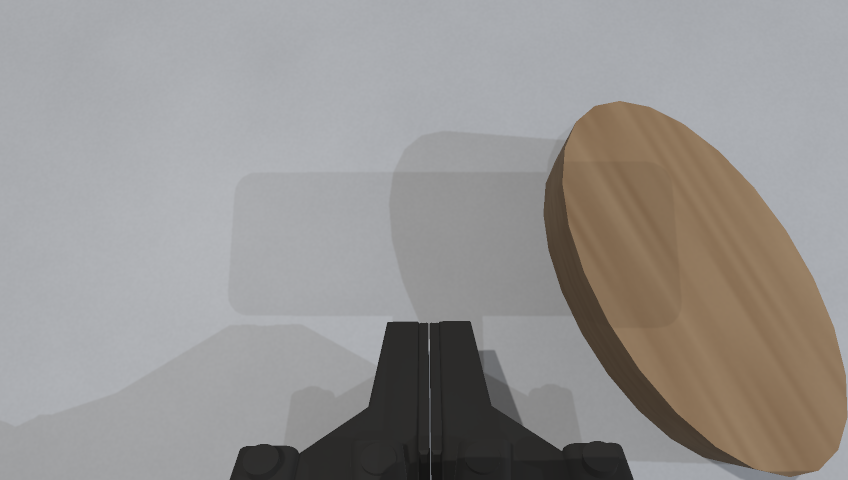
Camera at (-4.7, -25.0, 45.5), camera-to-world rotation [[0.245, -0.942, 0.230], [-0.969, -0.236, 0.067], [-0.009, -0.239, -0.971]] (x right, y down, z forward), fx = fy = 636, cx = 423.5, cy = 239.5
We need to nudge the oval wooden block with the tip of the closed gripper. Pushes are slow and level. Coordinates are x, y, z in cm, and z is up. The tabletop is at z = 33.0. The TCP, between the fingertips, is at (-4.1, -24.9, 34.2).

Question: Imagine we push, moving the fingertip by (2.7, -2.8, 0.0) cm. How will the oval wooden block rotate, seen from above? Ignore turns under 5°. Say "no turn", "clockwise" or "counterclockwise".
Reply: clockwise

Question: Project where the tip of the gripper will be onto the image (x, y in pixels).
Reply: (615, 251)

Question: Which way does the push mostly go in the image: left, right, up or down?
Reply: right

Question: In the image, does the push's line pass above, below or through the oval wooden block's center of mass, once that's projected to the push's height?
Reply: Above it

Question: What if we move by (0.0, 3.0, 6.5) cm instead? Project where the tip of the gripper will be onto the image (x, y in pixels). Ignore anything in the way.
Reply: (53, 217)
